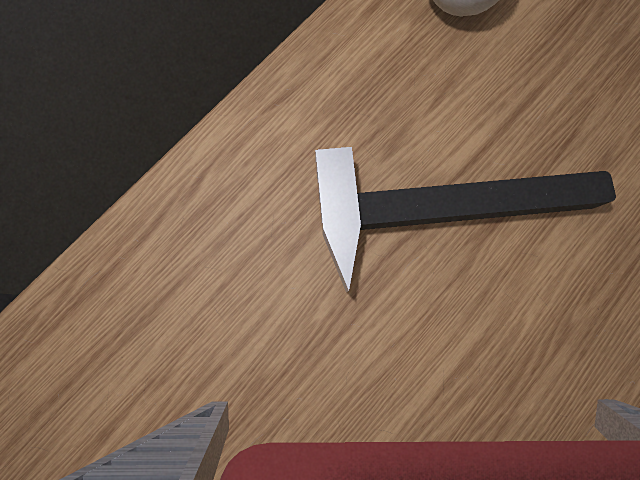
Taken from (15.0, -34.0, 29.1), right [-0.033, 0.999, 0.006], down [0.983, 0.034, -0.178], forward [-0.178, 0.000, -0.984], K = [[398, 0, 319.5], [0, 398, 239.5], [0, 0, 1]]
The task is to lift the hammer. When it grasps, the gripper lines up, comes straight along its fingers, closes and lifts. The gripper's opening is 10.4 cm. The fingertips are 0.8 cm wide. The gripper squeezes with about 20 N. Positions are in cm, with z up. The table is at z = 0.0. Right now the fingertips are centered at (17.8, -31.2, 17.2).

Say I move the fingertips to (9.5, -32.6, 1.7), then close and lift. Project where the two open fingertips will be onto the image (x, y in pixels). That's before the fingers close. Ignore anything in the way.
(265, 233) and (413, 232)

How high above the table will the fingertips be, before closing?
1.7 cm

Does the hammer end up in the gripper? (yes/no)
yes
